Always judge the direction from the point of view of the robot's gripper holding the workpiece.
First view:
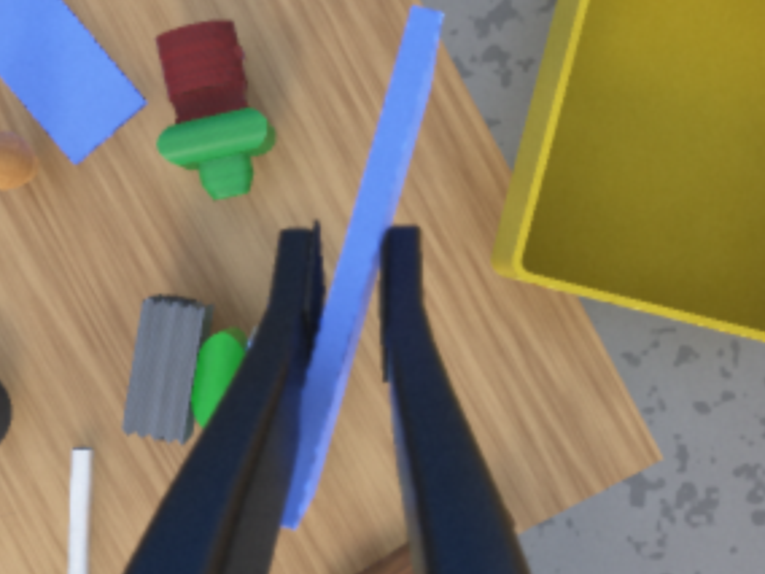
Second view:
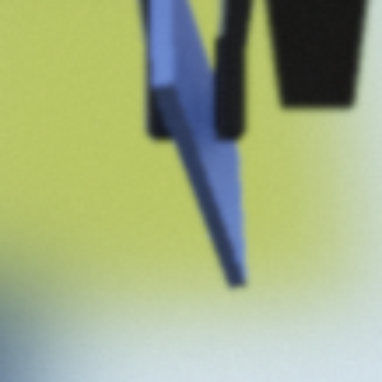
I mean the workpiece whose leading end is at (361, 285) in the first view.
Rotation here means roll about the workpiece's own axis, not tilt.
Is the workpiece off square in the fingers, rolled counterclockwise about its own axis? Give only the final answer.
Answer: no

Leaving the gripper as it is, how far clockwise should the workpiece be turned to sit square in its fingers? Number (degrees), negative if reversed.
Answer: -17
